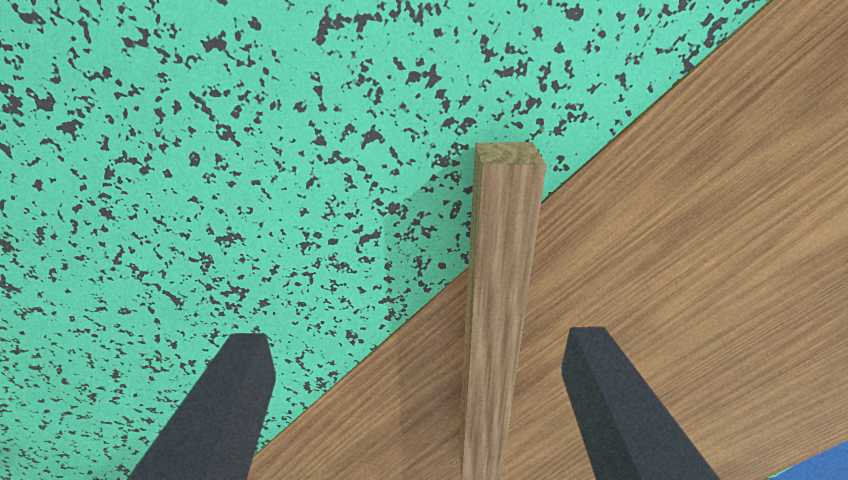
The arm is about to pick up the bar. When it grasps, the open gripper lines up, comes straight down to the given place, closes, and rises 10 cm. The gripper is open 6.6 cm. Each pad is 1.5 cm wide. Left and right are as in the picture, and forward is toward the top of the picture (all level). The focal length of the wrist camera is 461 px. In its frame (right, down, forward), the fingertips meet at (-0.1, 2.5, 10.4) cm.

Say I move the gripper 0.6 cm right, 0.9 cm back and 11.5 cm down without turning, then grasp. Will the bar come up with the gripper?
No

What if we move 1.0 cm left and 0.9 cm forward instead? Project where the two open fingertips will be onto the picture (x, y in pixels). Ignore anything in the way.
(216, 325) and (525, 319)

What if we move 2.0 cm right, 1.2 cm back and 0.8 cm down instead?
(365, 363) and (626, 358)

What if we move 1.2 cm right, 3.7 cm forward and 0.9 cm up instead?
(290, 233) and (687, 227)

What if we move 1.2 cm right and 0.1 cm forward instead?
(325, 351) and (618, 345)

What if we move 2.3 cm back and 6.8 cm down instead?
(329, 265) and (504, 262)

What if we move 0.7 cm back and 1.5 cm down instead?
(291, 329) and (544, 324)
